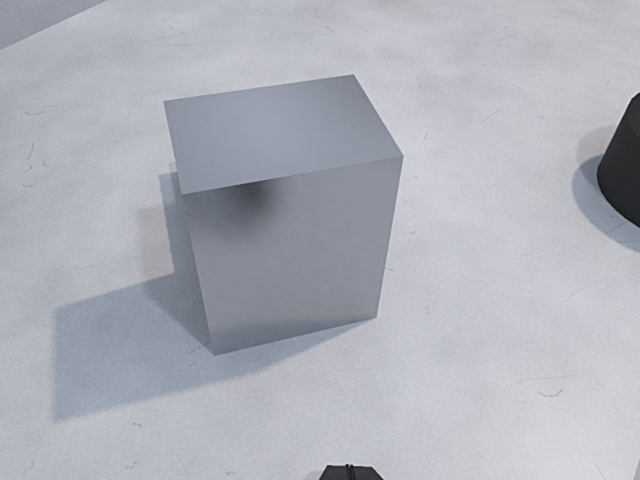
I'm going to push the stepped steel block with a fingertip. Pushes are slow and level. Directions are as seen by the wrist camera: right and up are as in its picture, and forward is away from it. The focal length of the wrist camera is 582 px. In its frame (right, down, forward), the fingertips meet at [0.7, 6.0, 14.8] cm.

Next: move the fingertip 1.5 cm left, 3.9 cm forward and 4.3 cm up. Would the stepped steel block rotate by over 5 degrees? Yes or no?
No
